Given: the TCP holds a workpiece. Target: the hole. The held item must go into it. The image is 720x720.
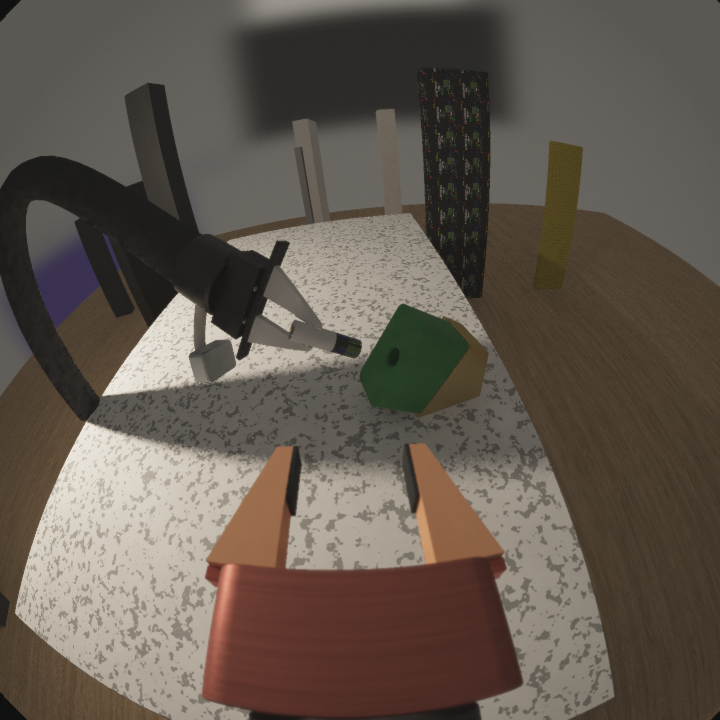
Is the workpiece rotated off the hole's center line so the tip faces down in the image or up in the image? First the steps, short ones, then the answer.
Tip at (357,349)
50 mm back along its center line: (307,334)
If it were straight, that would be at (307,336)
The difference has a component of 1.9 px up in the image
At about 1.15 px/mm, that's 1.9 / 1.15 = 1.7 mm
Its tail end leans asin(1.7 / 50) = 2° that way, so its tip points down in the image
Final answer: Down
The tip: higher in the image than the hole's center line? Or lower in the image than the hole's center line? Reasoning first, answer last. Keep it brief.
Tip at (357,349), hole at (392,356)
Gap along the axis ≈ 40.9 mm
Pushed straight in, it lands at (392,358)
Its miss has a component of 1.6 px down in the image
Scale that way ≈ 1.0 px/mm
Offset = 1.6 / 1.0 = 1.6 mm
Final answer: Lower
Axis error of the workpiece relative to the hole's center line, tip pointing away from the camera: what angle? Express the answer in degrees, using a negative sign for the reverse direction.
-2
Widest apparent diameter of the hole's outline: 19 px
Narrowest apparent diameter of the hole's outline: 11 px
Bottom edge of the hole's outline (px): (389,366)
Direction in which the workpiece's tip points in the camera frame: [0.85, 0.25, 0.47]
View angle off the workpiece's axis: 65 degrees
